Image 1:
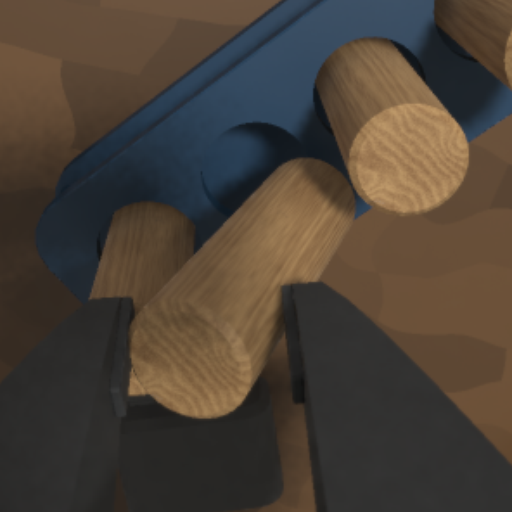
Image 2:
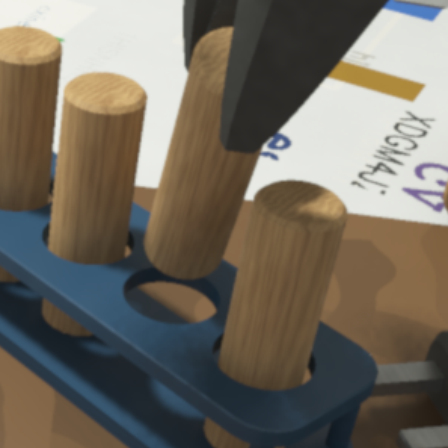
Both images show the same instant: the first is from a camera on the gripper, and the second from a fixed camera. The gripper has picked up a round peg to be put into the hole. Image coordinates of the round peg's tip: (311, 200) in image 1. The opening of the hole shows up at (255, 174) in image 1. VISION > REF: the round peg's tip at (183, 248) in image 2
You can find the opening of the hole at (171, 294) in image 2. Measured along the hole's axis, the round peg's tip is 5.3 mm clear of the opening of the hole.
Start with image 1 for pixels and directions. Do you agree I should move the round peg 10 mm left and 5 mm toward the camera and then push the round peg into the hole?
No. Swing the round peg's tail end 21 degrees right and 5 degrees away from the camera, pivoting on its tip. Then make that move, and push it straight in.
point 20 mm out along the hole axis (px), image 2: (185, 217)
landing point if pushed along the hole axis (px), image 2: (179, 267)
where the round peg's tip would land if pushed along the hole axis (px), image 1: (308, 190)
